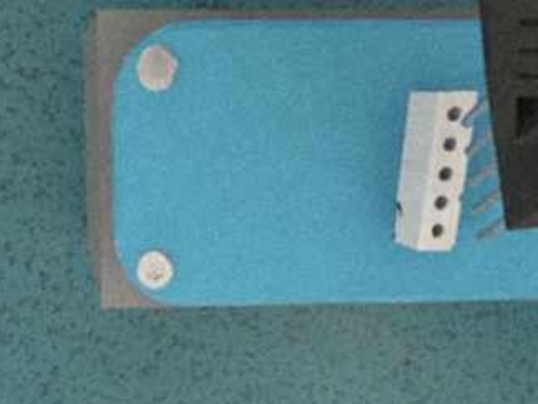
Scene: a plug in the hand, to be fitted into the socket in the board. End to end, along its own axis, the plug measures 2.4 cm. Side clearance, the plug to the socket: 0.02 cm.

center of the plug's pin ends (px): [473, 180]
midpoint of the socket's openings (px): [446, 173]
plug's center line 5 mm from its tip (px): [494, 162]
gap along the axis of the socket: 8 mm
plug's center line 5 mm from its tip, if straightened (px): [491, 183]
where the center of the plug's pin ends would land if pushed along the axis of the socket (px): [446, 174]
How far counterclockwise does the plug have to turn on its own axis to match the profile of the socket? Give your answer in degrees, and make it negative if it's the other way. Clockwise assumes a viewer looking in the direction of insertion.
-5
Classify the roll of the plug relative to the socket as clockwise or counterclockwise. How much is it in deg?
counterclockwise, 5°
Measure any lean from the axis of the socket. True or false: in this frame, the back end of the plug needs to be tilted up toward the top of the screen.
False
